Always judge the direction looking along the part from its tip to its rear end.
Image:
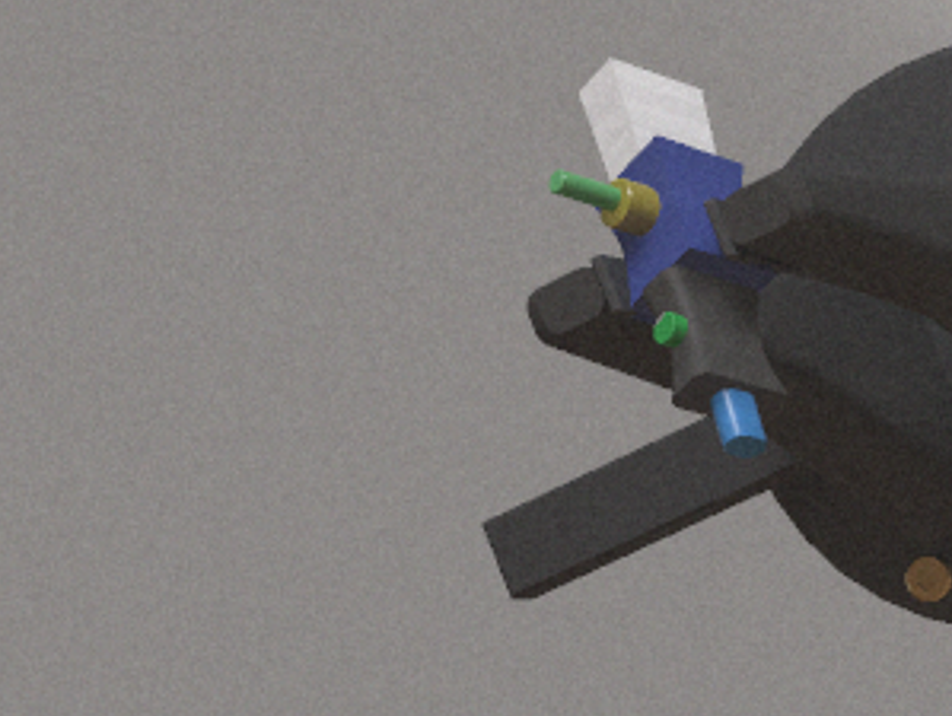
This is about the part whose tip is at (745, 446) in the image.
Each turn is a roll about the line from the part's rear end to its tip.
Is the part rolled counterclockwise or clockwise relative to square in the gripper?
Counterclockwise
